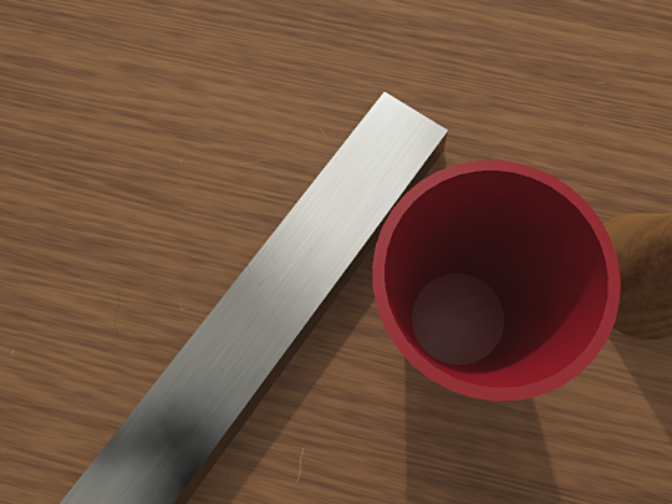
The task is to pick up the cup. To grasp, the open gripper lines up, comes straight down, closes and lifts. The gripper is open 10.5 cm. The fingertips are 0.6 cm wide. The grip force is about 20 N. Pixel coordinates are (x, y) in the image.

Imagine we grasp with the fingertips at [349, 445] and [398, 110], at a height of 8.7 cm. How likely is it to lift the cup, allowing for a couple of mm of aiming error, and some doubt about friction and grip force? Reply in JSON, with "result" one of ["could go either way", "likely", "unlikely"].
{"result": "unlikely"}
